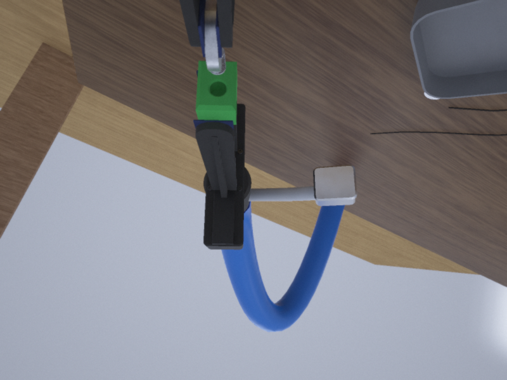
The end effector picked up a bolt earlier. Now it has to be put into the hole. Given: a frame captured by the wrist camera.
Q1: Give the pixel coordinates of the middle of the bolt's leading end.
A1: [217, 68]

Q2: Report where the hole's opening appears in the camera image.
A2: [218, 87]

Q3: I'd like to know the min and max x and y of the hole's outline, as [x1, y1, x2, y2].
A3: [209, 80, 226, 95]

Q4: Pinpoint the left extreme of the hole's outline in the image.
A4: [209, 88]

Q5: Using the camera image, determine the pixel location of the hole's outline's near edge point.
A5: [218, 95]

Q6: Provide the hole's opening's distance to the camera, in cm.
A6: 16.2 cm

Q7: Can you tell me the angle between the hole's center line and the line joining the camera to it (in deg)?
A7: 33.3°

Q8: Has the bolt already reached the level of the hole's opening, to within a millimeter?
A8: no

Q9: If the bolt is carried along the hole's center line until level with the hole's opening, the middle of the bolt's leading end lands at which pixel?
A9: [218, 79]

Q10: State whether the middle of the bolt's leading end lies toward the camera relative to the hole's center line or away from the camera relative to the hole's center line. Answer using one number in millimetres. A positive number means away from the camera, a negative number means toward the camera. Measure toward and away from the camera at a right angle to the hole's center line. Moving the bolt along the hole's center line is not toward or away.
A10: 4.8

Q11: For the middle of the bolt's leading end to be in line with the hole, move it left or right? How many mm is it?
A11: left, 0.8 mm
